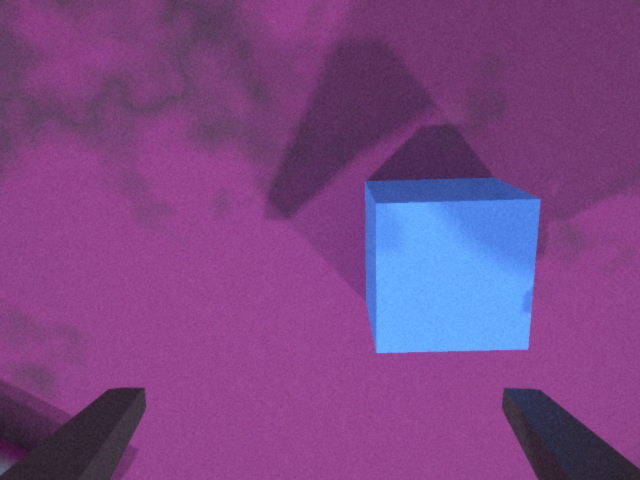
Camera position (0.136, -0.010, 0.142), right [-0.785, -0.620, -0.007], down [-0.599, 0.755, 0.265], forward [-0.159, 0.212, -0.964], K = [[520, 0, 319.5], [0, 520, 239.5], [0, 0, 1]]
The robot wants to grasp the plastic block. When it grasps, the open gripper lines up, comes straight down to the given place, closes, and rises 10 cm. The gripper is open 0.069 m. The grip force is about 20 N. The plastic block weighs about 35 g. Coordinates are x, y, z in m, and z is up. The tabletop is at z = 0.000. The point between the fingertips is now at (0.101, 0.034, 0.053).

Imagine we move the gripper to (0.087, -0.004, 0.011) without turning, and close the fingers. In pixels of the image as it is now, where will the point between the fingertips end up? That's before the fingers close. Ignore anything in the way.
(458, 237)

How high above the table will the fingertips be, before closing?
0.011 m

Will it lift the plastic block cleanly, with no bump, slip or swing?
Yes

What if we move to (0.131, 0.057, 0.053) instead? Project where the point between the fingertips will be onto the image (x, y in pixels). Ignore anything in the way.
(129, 395)

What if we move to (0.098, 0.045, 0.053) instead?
(304, 445)
